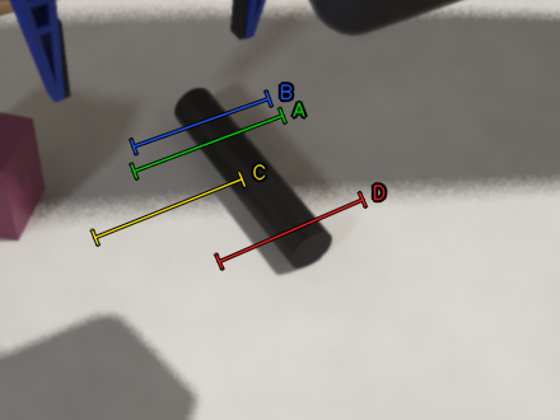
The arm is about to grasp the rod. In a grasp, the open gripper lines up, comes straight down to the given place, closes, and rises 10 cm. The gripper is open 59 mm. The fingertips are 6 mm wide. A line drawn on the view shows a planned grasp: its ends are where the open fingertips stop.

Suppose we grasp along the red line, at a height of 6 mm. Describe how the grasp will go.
It's held firmly, and lifts cleanly.
